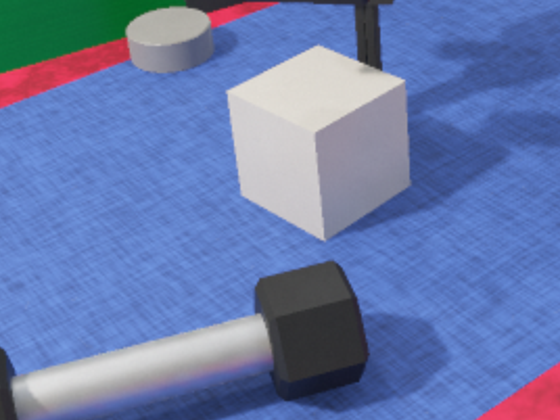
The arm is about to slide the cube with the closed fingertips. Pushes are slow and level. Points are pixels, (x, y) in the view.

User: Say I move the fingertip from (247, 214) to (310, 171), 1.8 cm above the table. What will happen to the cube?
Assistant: It slides along with almost no turn.
